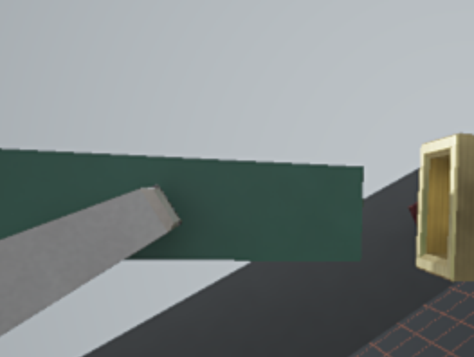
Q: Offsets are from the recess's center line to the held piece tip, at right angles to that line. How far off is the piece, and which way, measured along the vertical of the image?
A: 1 mm toward the bottom
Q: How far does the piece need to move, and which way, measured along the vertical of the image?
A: 1 mm toward the top
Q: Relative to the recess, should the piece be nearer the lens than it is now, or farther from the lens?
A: Nearer
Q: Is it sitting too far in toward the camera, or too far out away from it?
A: Too far out away from it
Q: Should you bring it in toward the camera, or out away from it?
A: In toward the camera
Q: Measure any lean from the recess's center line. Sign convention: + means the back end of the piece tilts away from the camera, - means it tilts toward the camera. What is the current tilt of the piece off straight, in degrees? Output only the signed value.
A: +6
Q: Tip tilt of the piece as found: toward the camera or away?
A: As found, the tip is tilted 6° toward the camera.
